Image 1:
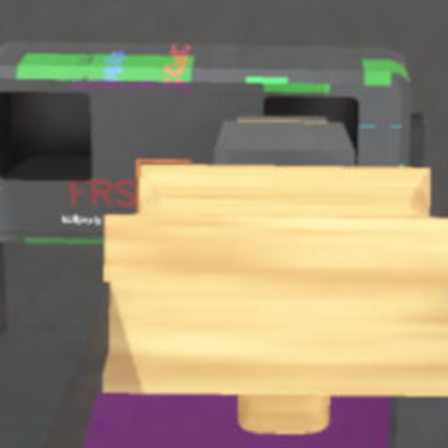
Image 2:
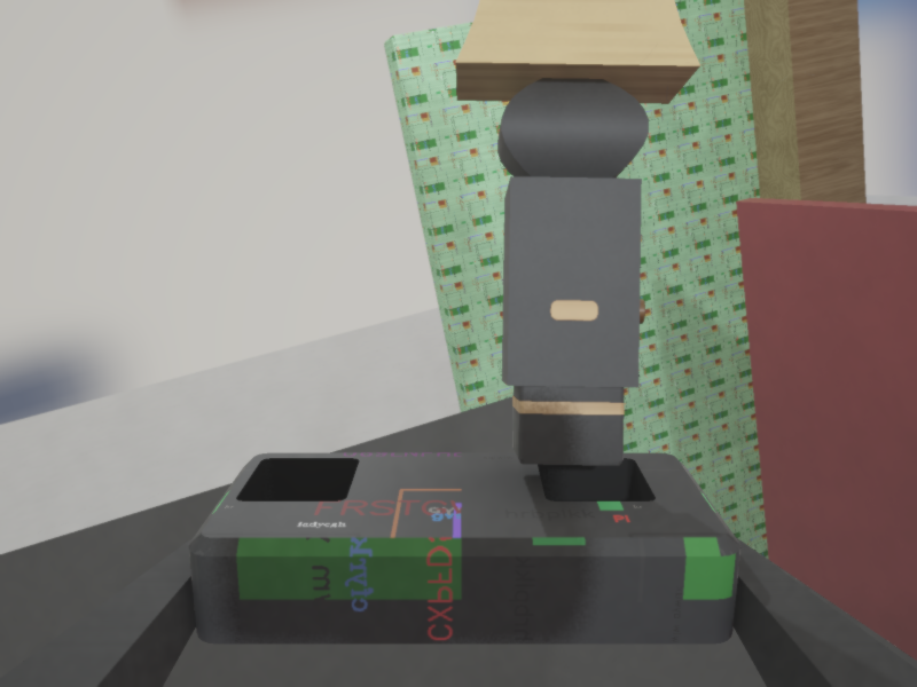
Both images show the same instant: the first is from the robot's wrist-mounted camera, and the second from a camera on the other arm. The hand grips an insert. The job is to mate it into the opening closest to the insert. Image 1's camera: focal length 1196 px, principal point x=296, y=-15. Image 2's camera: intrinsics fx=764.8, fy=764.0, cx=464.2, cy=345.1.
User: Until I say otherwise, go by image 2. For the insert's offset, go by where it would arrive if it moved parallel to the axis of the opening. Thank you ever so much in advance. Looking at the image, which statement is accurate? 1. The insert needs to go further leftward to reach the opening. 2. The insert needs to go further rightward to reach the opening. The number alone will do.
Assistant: 2

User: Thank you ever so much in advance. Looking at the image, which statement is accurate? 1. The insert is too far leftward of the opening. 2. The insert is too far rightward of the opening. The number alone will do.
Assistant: 1

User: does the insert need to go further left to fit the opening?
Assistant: no

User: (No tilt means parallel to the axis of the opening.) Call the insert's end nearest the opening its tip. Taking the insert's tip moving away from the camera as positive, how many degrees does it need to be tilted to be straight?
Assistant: 14°

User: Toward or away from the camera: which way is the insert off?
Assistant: Toward the camera

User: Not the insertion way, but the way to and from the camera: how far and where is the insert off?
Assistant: 2.8 mm too close to the camera
